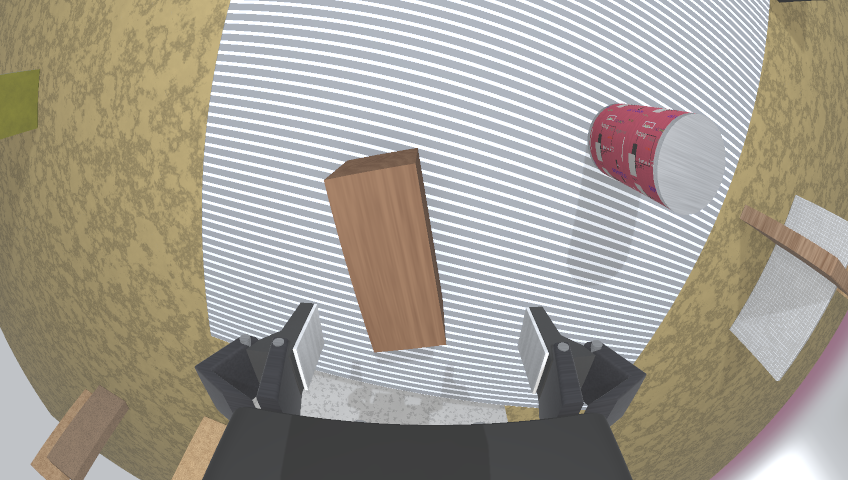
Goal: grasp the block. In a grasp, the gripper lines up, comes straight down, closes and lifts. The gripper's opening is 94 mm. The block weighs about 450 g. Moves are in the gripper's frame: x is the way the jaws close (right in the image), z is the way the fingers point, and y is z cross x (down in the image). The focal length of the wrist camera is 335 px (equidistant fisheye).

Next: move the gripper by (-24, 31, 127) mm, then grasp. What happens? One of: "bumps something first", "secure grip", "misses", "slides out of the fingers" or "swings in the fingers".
secure grip
